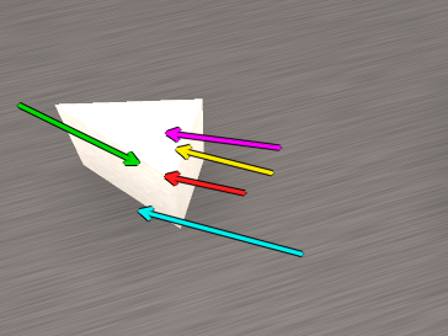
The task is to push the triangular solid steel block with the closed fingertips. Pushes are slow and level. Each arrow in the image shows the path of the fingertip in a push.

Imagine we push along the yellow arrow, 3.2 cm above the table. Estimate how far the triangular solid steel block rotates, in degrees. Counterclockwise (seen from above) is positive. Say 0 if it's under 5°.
0
